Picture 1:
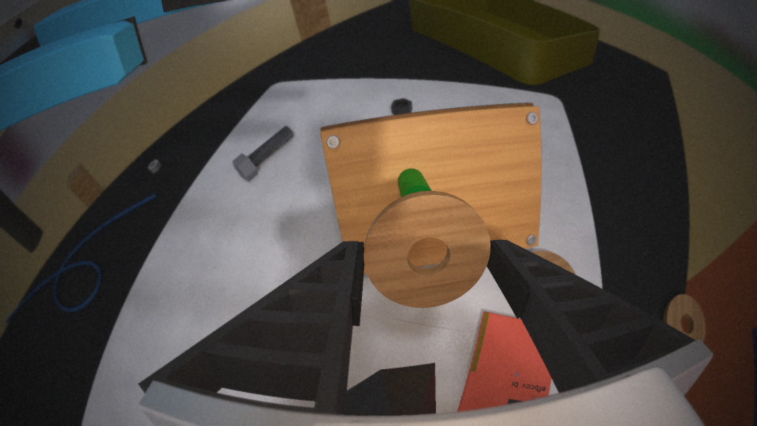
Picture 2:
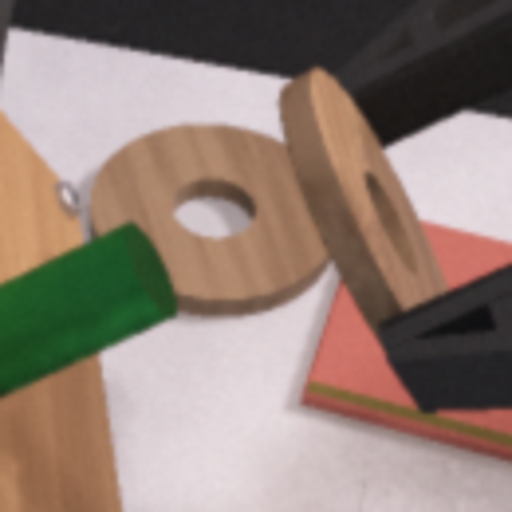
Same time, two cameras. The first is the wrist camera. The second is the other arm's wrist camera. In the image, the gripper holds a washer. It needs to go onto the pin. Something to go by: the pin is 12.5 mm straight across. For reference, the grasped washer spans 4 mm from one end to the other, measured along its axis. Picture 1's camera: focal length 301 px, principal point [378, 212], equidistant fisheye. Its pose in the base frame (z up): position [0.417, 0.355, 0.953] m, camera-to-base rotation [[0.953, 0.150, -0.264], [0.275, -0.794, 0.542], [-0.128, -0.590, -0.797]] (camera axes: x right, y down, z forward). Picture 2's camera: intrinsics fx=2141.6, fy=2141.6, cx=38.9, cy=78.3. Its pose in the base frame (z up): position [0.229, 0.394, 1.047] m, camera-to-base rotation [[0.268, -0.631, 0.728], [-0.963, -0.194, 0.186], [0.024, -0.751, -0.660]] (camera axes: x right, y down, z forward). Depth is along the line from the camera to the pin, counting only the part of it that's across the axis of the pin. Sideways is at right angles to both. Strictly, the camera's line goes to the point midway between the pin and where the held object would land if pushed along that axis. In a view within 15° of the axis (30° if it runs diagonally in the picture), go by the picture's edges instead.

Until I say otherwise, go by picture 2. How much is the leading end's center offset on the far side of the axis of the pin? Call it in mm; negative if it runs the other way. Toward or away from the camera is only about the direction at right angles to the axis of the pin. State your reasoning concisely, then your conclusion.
Picture 2: leading end at [358, 238], pin at [151, 269]
Picture 1: leading end at [426, 250], pin at [418, 201]
Let g be the gap along the axis, d the offset away from picture 2's camera, and s the offset downward in picture 2
s ≈ 6.8 mm
In picture 2 it looks 23.2 mm out along the axis: 0.96 g + 0.27 d = 23.2
In picture 1 it looks 15.4 mm out along the axis: 0.34 g + 0.81 d + 0.47 s = 15.4
Solving: g = 22.6 mm, d = 5.6 mm
Answer: 5.6
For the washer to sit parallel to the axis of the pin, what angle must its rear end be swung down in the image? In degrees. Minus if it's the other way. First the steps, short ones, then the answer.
Leading end at [358, 238]
10 mm back along its center line: [436, 201]
If it were straight, that would be at [436, 201]
The difference has a component of 0.0 px up in the image
At about 8.79 px/mm, that's 0.0 / 8.79 = 0.0 mm
Its rear end leans asin(0.0 / 10) = 0° that way
Answer: 0
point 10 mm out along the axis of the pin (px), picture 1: [422, 210]
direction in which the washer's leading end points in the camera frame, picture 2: [-0.85, 0.44, 0.28]
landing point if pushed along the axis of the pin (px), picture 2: [187, 317]
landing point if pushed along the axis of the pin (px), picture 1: [418, 222]
